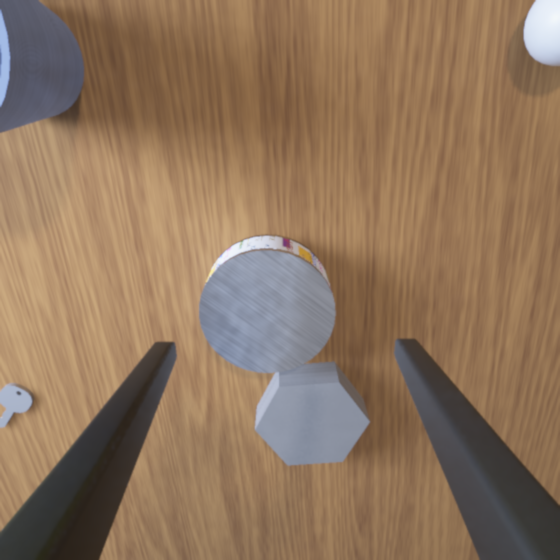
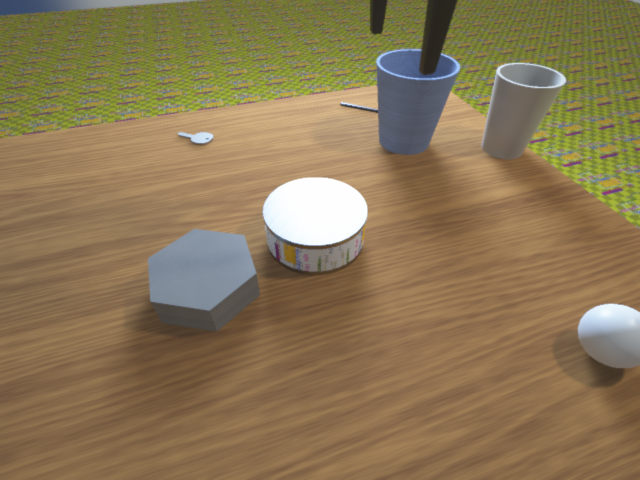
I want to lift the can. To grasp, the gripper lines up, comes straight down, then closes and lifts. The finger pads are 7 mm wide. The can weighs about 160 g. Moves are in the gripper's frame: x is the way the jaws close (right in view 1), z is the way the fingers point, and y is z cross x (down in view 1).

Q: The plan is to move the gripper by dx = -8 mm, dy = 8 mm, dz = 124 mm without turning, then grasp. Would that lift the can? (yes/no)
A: no
